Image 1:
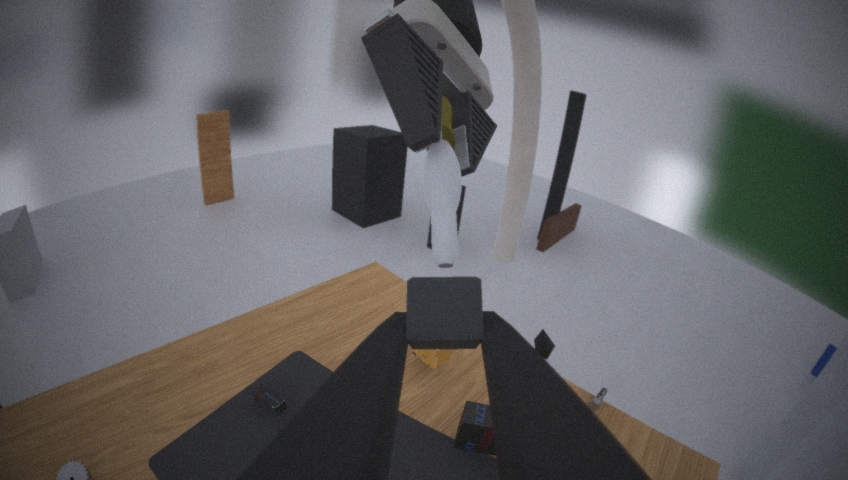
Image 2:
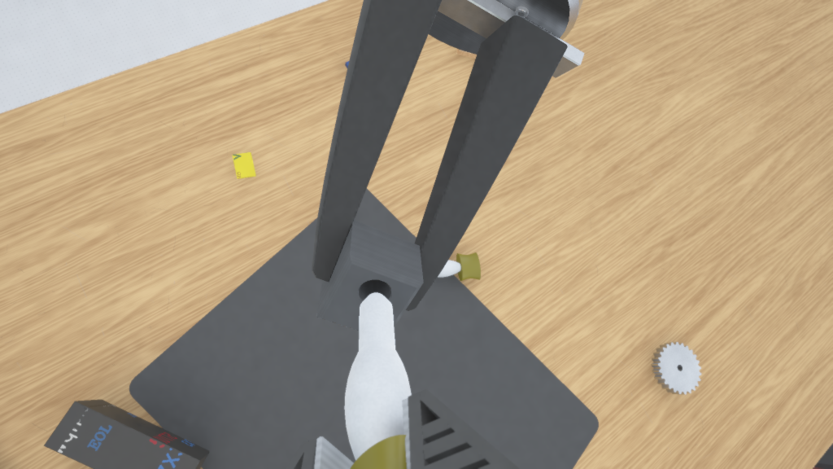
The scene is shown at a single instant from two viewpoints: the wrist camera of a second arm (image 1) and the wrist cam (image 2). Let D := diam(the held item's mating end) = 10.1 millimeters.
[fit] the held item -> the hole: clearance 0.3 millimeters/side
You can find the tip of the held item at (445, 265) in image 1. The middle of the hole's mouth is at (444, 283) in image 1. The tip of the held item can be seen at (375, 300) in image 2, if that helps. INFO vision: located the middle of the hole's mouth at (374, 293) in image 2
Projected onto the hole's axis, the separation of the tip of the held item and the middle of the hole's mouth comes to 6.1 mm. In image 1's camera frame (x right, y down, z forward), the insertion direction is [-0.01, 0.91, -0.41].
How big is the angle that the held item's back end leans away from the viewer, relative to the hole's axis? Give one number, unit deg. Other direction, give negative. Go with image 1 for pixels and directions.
-1
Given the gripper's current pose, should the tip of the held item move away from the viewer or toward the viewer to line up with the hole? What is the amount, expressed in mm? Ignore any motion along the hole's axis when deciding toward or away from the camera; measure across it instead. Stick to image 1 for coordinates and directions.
2.3 mm away
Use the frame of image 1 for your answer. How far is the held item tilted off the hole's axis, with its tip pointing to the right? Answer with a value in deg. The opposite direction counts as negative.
1
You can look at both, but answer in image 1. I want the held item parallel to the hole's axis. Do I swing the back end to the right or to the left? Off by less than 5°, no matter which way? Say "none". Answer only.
none
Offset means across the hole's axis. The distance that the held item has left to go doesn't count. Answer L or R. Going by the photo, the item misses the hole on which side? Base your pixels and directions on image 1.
R
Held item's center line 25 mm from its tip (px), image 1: (443, 206)
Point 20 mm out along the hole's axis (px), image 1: (443, 234)
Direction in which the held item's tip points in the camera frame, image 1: [0.01, 0.92, -0.39]
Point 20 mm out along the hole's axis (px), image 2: (373, 337)
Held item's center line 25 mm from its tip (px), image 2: (377, 360)
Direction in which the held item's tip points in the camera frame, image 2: [-0.08, -0.55, 0.83]
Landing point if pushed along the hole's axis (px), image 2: (376, 287)
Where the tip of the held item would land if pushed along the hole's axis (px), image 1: (445, 281)
